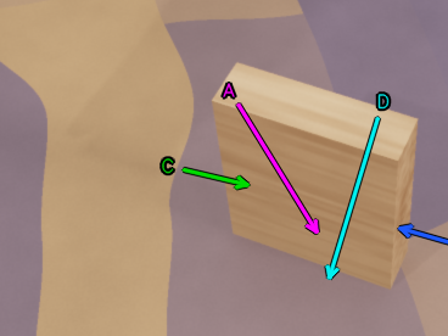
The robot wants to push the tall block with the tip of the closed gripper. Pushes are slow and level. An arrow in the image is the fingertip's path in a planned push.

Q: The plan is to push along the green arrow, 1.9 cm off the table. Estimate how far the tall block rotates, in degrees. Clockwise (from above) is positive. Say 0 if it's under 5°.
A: 0
